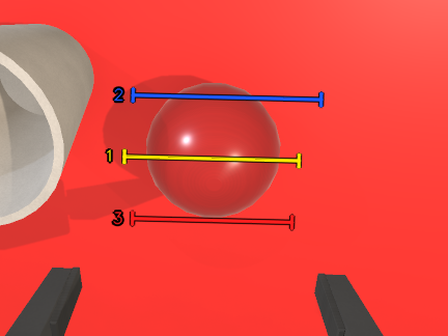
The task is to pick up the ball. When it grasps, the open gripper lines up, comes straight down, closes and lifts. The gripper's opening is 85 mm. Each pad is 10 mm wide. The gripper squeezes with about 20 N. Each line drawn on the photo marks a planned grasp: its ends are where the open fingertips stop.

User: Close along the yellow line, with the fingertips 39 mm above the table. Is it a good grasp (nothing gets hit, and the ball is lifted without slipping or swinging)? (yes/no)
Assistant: yes
